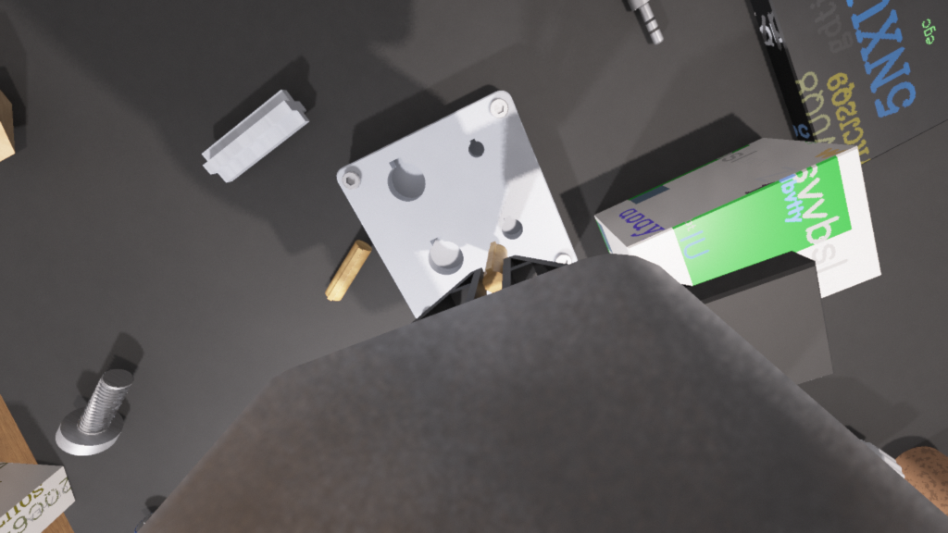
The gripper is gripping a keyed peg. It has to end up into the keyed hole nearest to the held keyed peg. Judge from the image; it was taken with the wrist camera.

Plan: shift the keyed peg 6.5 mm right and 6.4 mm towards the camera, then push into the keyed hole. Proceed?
No. Swing the keyed peg's rear end 3° right, pivoting on its tip. Twist it 2° counterclockwise, as seen from its rear end. Then make that move, and guide it straight in.
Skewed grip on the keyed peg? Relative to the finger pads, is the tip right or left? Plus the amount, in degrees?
right, 3°
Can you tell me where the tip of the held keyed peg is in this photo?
(497, 253)
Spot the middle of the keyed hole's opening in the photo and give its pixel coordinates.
(512, 229)
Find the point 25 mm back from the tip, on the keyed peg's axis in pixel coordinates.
(494, 278)
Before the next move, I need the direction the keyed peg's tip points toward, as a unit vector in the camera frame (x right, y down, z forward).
[0.06, -0.36, 0.93]
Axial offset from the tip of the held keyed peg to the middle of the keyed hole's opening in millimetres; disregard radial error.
Can't tell exactly from nearly end-on: about 1 to 18 mm. A look from the side would settle it.
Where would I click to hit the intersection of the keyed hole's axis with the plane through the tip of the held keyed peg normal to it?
(513, 235)
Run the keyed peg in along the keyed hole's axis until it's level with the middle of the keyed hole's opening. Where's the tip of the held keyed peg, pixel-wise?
(497, 246)
